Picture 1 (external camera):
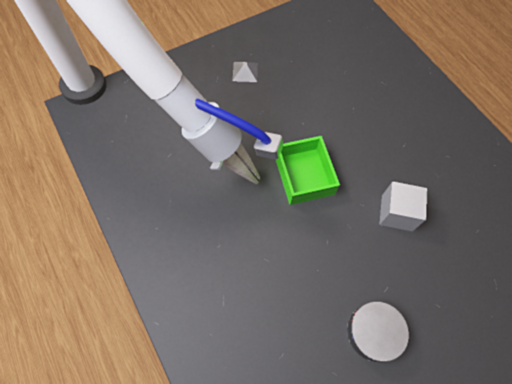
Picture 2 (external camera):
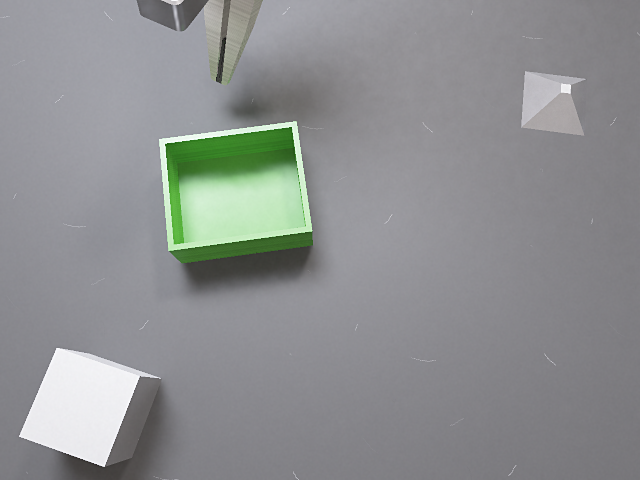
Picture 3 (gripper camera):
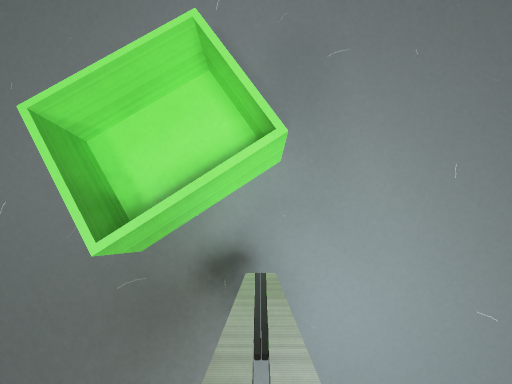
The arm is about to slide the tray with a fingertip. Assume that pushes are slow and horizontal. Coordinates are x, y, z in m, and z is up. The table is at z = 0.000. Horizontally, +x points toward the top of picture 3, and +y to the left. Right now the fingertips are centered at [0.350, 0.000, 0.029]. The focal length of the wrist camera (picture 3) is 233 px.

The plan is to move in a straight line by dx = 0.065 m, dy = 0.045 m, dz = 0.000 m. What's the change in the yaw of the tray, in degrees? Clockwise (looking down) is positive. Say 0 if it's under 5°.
0
